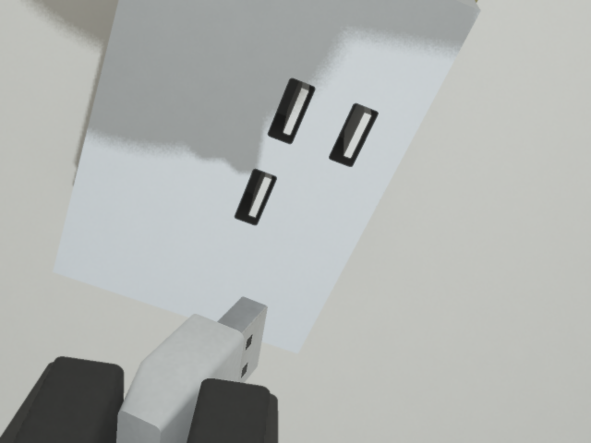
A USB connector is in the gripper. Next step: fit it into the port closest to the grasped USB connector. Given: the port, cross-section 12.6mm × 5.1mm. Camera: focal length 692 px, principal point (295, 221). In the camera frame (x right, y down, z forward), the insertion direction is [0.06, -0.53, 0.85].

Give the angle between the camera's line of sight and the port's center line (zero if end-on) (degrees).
31°
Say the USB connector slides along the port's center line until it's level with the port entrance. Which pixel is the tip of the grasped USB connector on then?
(272, 208)
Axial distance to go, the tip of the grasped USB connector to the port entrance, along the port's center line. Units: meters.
0.0373 m
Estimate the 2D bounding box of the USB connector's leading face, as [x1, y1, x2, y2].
[233, 295, 268, 367]
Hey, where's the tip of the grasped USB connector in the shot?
(250, 331)
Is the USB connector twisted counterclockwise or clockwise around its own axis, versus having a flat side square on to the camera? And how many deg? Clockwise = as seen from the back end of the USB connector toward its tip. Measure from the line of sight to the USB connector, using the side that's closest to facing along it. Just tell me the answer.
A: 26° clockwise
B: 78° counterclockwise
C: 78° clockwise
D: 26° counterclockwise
D
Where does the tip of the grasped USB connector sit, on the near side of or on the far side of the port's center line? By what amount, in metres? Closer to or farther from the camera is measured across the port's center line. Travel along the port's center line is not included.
far side, 0.0017 m
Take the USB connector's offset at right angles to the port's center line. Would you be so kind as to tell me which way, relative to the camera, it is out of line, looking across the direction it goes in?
Away from the camera
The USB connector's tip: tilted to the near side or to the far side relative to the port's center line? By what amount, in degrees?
far side, 4°
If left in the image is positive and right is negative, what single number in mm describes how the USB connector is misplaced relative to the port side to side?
-3.8 mm
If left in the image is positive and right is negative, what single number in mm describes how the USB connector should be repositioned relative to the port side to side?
+3.8 mm
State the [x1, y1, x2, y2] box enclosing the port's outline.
[233, 167, 278, 226]
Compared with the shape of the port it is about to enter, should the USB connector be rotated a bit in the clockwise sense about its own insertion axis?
Yes
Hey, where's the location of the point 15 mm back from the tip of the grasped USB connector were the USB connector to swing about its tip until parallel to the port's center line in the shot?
(237, 404)
